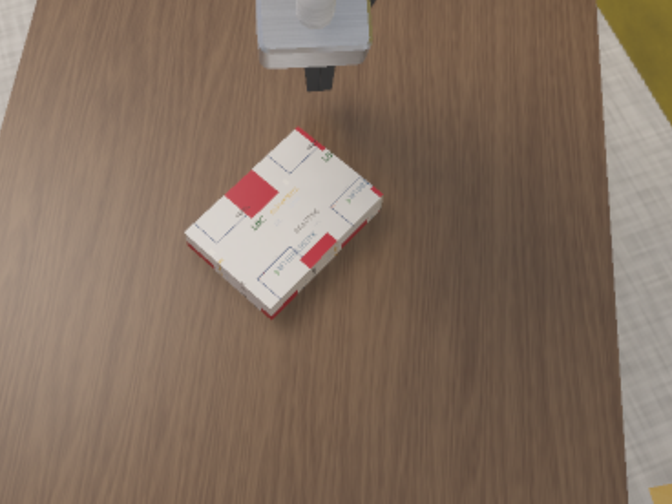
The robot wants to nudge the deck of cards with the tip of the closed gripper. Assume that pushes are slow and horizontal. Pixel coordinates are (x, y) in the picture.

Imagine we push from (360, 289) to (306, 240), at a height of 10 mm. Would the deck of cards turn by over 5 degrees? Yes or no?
No
